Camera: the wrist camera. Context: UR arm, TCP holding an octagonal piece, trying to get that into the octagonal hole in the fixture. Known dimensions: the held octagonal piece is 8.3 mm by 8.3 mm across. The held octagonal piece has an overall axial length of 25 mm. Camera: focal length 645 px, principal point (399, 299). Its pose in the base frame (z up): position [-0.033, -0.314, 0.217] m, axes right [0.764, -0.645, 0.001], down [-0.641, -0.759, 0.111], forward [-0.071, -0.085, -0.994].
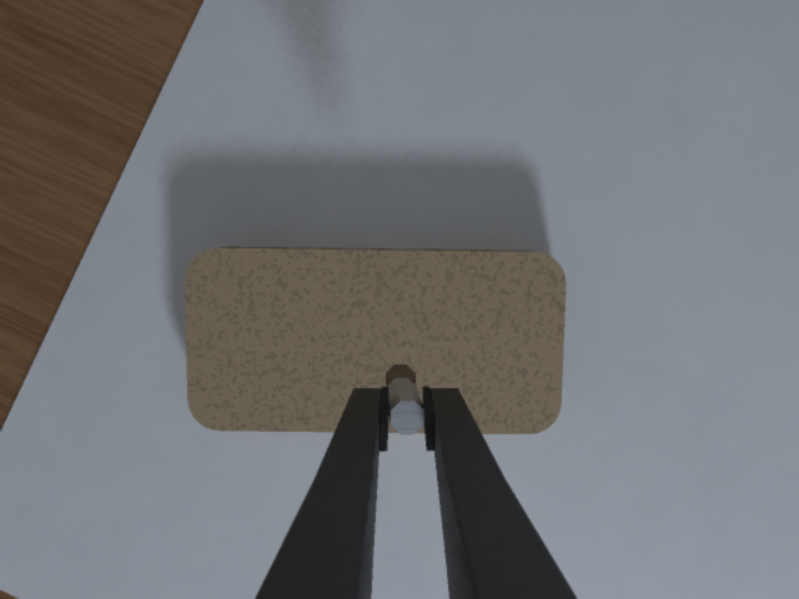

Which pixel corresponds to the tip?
(401, 392)

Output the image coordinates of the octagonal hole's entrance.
(400, 378)

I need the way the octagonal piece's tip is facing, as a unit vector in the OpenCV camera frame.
[-0.05, -0.11, 0.99]

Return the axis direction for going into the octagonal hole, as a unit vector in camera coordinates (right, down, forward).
[0.00, -0.11, 0.99]

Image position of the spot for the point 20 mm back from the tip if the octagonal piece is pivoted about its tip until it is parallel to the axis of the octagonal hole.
(402, 412)

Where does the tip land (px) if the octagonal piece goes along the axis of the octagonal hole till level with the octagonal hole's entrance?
(401, 371)

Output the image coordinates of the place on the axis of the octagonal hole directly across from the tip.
(400, 401)

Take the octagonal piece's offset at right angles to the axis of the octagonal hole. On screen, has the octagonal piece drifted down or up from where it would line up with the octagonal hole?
Up

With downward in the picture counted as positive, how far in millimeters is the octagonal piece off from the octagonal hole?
-2.5 mm

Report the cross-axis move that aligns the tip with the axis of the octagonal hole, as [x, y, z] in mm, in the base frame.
[-1.8, -1.8, 0.0]

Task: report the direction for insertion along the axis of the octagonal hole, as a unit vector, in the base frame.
[0.00, 0.00, -1.00]

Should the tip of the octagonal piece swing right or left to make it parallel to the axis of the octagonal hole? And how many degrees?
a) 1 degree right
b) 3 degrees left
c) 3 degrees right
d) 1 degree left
c

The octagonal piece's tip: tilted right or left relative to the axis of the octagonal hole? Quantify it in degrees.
left, 3 degrees

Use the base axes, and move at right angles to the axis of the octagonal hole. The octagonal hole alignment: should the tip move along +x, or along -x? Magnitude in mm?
-x, 1.8 mm

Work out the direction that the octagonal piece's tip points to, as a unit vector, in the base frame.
[-0.04, 0.03, -1.00]
